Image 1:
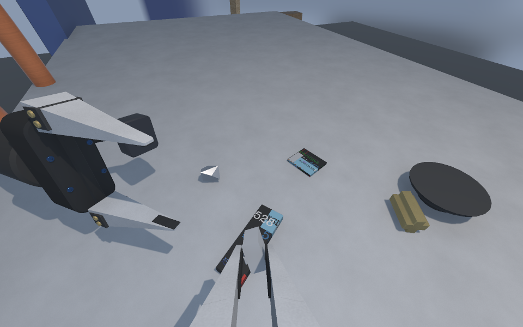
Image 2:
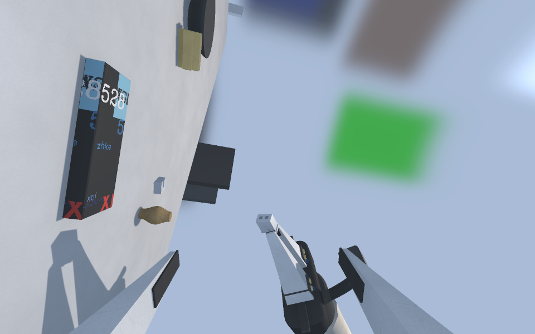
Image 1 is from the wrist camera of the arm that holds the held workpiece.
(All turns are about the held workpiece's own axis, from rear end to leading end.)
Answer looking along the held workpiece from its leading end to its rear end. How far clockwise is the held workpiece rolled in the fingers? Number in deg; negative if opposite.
18

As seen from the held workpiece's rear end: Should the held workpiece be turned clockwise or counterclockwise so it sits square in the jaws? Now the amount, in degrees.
clockwise, 18 deg

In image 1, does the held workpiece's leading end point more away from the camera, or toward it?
away

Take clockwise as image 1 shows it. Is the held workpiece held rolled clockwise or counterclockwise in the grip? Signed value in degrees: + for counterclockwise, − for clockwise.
18
